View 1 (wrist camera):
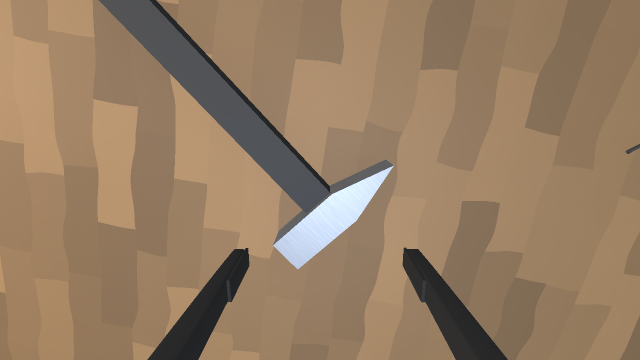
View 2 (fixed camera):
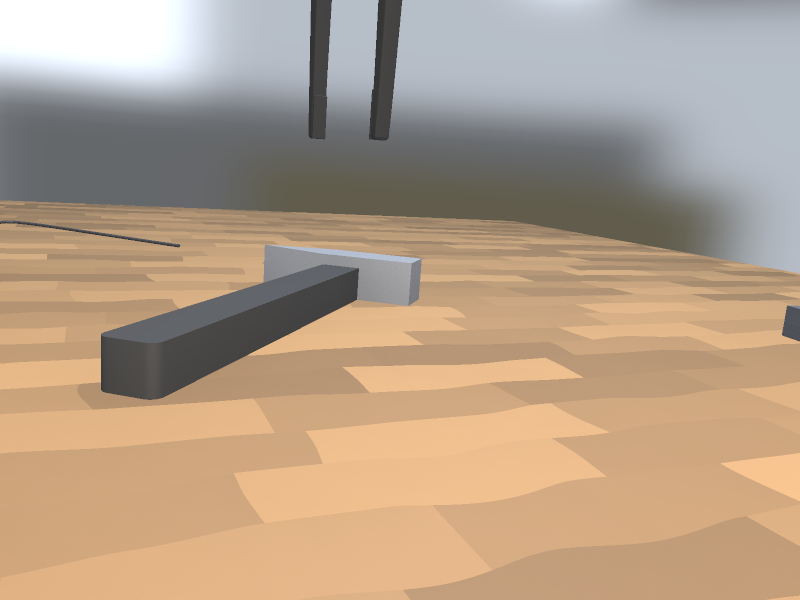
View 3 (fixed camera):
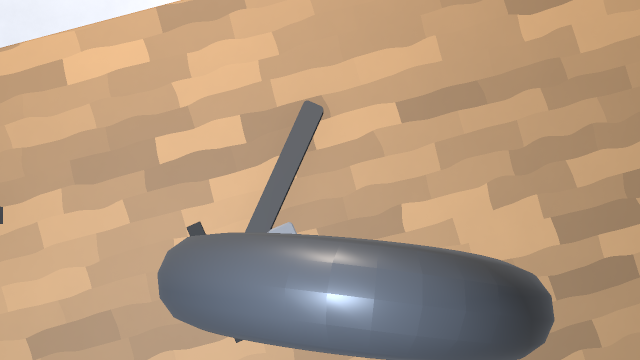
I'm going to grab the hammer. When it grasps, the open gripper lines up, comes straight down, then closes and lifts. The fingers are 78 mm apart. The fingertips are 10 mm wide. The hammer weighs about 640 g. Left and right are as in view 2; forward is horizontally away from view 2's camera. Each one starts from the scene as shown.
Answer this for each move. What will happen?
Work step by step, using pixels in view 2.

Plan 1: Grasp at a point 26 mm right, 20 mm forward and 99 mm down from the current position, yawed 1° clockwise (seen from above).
Open fingertips: [350, 276] and [405, 296]
Their height above the table: 6 mm
Way in: a finger hits the hammer at [413, 262].
Answer: A finger hits the hammer on the way in.

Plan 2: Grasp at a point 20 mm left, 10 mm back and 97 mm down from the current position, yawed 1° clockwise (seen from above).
Open fingertips: [283, 275] and [331, 296]
Their height above the table: 8 mm
Way in: a finger hits the hammer at [289, 247].
Answer: A finger hits the hammer on the way in.

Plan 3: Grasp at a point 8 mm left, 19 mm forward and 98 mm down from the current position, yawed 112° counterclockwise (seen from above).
Open fingertips: [289, 285] and [361, 275]
Their height above the table: 7 mm
Way in: clear.
The fingers overlap it by 21 mm from their tips.
Width at the pads: 28 mm
Once gripped, the pads press on it about 10° from head-on.
Weight: about 640 g
Center of mass: [344, 278], 27 mm horizontally from the middle of where it's gripped
The pads can hold that.
Answer: It's held firmly, and lifts cleanly.
